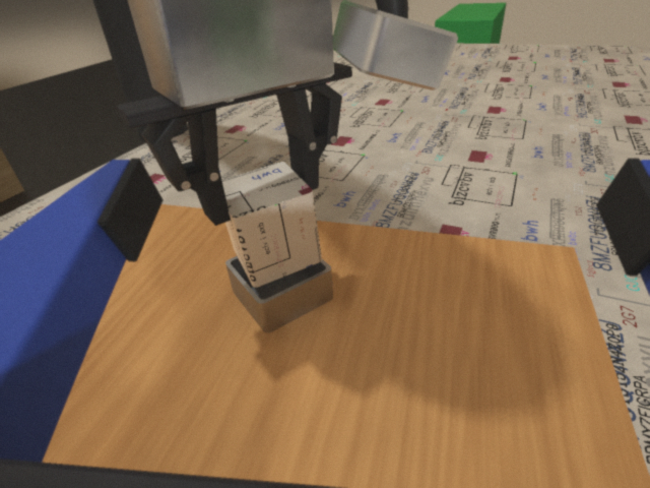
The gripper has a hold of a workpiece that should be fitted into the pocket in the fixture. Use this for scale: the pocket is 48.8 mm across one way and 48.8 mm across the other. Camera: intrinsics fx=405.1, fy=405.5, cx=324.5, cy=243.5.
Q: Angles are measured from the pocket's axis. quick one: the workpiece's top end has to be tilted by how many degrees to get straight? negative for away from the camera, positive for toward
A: -2°
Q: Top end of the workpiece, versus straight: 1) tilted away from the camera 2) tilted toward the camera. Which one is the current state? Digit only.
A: 2
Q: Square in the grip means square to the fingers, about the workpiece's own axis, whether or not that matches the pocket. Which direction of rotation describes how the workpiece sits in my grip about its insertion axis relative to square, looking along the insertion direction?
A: Clockwise
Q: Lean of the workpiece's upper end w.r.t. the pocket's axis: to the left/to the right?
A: Left
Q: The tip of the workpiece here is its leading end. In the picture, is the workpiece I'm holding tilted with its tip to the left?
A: No
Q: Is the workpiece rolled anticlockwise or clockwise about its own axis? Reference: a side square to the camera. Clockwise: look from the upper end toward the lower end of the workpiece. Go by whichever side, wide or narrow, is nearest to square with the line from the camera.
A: Anticlockwise
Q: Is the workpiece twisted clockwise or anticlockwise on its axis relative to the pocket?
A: Clockwise
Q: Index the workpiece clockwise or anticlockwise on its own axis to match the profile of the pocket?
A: Anticlockwise
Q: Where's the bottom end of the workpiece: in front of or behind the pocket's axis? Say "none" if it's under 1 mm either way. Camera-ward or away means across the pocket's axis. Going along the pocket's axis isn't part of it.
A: Behind
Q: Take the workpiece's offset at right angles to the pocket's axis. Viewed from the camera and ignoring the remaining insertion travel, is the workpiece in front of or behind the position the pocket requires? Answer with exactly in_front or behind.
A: behind
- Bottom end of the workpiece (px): [276, 254]
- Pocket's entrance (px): [277, 265]
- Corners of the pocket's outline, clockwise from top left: [228, 262], [289, 235], [328, 268], [261, 301]
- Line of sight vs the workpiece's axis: 52°
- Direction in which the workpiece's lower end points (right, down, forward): [0.10, 0.78, 0.61]
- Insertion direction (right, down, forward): [0.06, 0.81, 0.58]
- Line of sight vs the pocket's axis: 52°
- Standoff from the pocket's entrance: 4.6 mm
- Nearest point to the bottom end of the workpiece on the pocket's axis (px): [276, 259]
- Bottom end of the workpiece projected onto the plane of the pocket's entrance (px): [277, 259]
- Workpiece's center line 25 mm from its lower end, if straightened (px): [271, 223]
